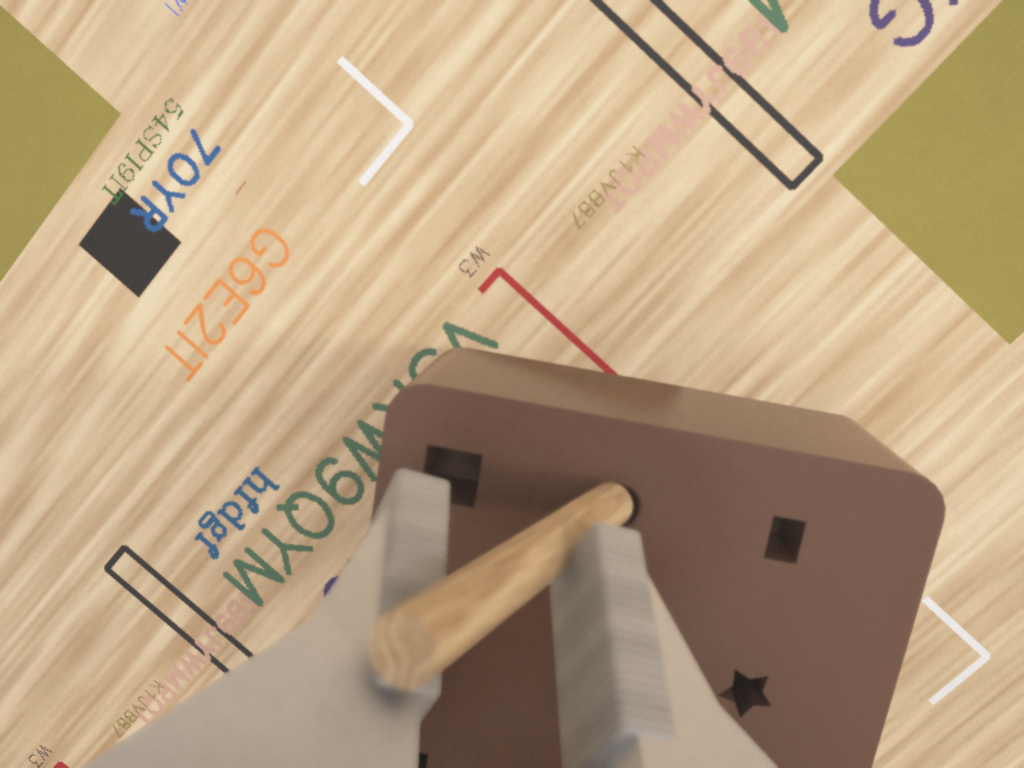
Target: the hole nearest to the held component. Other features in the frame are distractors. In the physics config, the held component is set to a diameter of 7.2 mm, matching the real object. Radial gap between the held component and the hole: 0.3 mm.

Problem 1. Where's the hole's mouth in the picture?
(615, 507)

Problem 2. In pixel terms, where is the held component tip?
(611, 504)

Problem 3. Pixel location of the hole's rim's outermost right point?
(639, 506)

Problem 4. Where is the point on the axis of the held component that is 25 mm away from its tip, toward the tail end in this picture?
(558, 540)

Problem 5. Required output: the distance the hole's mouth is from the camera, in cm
14.2 cm

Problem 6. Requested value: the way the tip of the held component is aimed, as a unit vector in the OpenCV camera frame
[0.40, -0.07, 0.92]

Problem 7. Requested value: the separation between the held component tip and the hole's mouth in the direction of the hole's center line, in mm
3 mm

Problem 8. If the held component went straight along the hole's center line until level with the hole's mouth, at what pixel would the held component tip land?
(610, 498)

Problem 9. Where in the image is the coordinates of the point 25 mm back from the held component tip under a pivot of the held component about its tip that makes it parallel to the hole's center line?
(614, 567)

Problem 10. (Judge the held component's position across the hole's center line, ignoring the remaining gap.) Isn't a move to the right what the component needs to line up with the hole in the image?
Yes

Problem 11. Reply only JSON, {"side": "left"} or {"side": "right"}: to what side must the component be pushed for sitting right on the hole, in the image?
{"side": "right"}

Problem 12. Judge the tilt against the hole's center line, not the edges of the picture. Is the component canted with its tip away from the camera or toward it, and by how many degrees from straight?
Tip away from the camera, 8°

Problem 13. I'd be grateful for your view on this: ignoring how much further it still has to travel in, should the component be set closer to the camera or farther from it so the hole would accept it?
farther

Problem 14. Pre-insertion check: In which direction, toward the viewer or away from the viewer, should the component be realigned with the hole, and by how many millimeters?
Away from the viewer, 2 mm

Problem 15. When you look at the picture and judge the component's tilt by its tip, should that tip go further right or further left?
The tip should go further left.

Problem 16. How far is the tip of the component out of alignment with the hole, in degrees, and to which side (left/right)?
17 degrees, right
